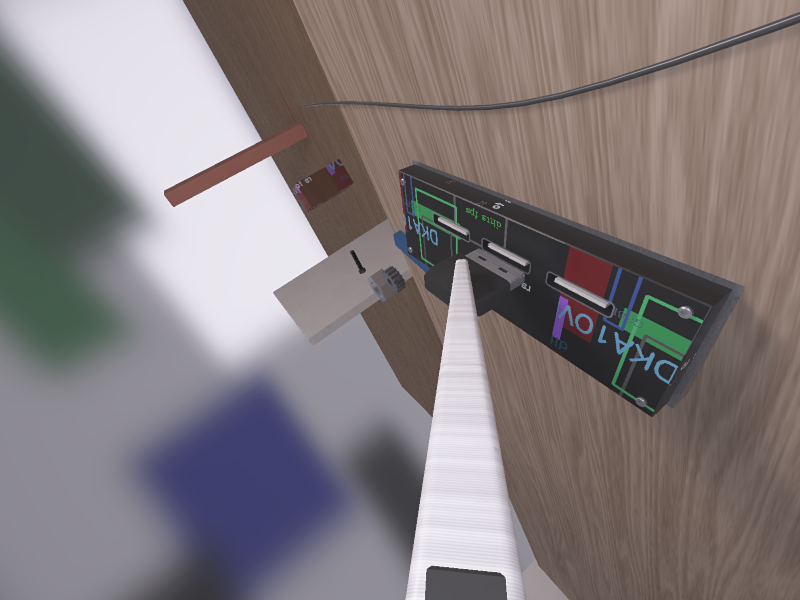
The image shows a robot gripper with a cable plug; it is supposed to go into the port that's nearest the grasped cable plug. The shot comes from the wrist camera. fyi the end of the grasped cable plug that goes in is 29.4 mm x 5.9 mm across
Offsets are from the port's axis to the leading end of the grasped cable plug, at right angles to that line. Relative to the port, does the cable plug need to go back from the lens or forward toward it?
Back from the lens, 2.7 mm.

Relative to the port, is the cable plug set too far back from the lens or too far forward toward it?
Too far forward toward the lens, 2.7 mm.

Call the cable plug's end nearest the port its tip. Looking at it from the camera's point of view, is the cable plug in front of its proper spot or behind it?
front

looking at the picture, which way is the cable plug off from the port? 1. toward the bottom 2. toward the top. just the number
1

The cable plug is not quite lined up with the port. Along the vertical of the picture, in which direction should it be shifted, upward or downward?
Upward

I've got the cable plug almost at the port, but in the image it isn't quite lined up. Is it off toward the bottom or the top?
bottom
